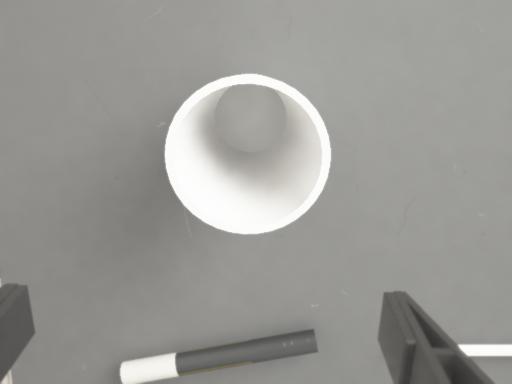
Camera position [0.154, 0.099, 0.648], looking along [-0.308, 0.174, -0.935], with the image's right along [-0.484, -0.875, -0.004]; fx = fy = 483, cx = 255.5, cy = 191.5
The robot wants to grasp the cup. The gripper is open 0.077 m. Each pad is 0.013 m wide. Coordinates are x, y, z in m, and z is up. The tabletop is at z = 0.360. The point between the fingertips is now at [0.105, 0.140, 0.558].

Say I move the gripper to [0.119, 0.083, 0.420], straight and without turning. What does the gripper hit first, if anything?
The cup

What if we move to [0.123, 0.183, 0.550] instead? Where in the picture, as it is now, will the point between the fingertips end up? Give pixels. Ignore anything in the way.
[12, 309]

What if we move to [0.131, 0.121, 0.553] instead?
[217, 167]

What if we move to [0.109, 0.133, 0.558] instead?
[223, 284]

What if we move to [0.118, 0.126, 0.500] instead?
[238, 157]

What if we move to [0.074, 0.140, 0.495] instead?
[265, 273]

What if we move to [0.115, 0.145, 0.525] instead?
[184, 225]
